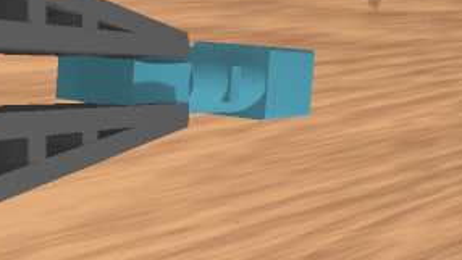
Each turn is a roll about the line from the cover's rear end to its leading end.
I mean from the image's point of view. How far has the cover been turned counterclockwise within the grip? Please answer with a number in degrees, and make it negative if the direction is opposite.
-5.1
